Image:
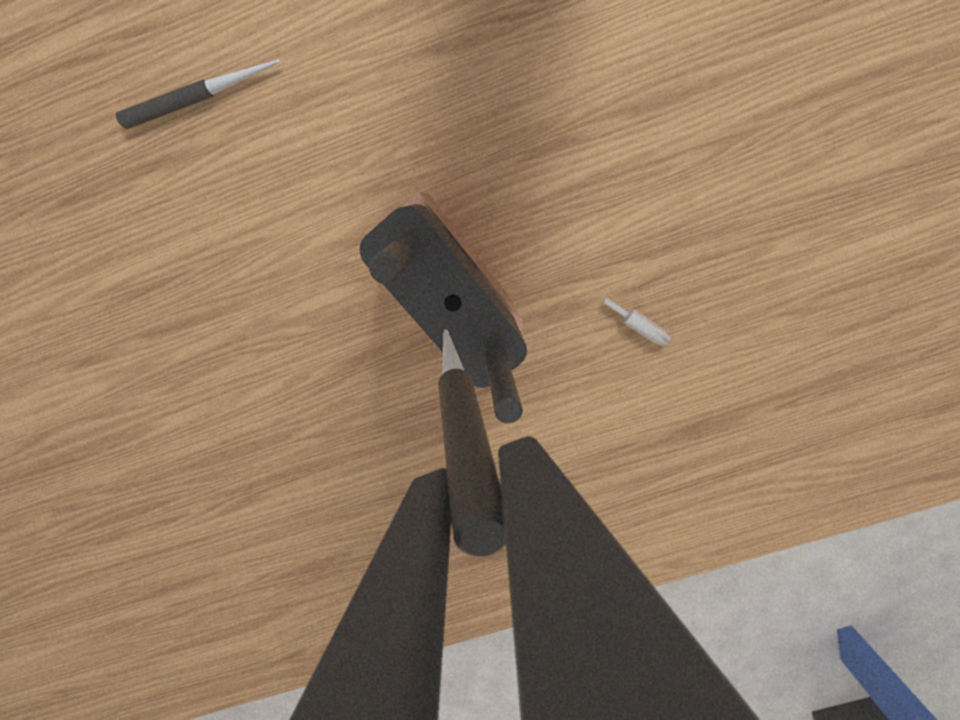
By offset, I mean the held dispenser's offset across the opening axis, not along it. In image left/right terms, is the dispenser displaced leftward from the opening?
Yes
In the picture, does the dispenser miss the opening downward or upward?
It misses downward in the picture.
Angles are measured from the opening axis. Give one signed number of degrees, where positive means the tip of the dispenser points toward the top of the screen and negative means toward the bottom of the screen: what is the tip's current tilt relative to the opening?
2
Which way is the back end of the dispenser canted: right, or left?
It's canted right.
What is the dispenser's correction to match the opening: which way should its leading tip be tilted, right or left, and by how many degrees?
Right, 5 degrees
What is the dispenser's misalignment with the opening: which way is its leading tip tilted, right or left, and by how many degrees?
Left, 5 degrees
